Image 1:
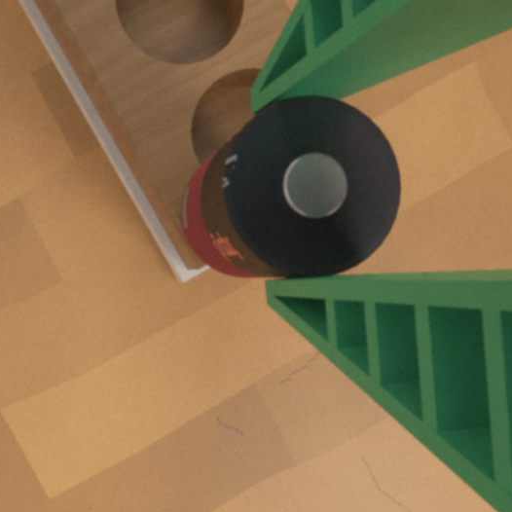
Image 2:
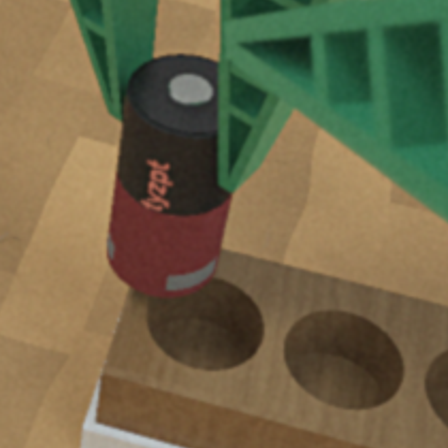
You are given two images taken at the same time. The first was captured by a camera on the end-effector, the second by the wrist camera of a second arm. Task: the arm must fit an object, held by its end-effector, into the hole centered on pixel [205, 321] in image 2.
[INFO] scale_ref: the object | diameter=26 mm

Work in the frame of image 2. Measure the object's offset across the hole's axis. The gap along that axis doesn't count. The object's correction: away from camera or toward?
Toward the camera.

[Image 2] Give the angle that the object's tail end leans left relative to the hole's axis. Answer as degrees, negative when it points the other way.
0

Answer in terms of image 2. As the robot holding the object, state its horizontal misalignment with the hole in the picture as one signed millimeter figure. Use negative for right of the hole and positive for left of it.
+12.6 mm

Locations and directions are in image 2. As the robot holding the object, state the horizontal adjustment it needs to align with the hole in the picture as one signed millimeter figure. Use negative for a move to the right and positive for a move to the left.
-12.6 mm

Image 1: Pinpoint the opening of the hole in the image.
(254, 132)

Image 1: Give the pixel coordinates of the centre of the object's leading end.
(245, 213)

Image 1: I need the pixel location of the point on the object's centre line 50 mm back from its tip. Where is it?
(313, 186)

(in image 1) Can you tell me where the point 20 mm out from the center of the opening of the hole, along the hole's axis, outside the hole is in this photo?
(277, 114)

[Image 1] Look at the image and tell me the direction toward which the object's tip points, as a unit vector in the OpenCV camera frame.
[-0.10, 0.02, 0.99]

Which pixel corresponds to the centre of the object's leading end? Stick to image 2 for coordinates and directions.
(161, 254)

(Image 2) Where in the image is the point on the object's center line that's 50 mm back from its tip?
(189, 93)

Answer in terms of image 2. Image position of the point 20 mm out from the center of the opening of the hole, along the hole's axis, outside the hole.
(217, 263)

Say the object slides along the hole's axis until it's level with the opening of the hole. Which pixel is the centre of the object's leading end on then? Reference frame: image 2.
(159, 269)

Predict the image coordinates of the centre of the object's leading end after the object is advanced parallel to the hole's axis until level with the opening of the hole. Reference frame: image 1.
(239, 215)

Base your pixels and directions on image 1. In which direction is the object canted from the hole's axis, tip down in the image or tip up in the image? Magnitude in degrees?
0°
